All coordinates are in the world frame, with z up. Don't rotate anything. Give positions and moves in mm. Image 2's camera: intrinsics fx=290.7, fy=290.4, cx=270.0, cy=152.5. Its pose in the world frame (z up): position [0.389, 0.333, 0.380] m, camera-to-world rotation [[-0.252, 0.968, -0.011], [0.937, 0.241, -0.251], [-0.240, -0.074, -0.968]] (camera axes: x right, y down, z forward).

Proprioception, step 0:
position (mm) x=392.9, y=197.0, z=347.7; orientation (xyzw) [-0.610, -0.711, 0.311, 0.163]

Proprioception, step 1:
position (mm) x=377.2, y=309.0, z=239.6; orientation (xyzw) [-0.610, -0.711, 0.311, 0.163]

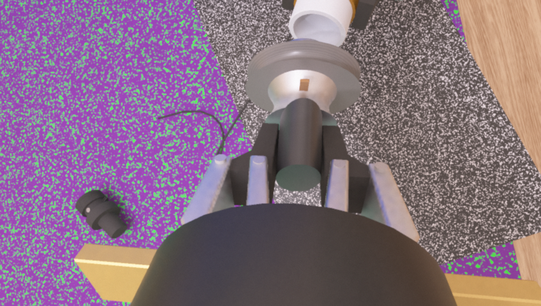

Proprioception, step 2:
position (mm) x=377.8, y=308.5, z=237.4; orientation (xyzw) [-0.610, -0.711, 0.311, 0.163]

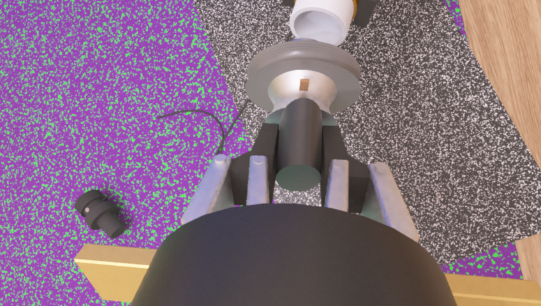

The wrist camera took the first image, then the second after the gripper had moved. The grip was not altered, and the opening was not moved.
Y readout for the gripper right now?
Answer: 308.5
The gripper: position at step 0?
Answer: x=392.9, y=197.0, z=347.7
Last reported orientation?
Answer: [-0.610, -0.711, 0.311, 0.163]
